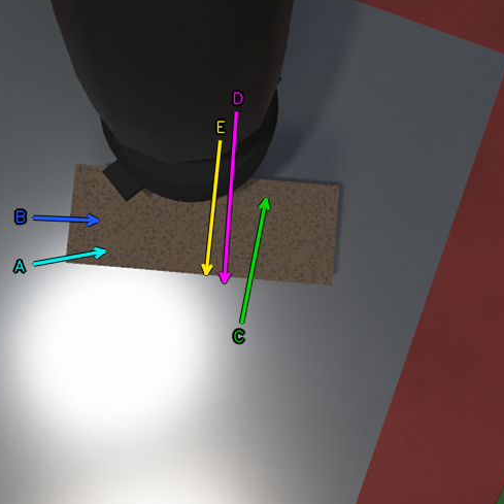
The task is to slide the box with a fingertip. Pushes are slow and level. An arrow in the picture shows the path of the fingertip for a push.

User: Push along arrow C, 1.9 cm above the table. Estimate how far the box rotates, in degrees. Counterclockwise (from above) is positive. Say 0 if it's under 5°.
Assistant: 37
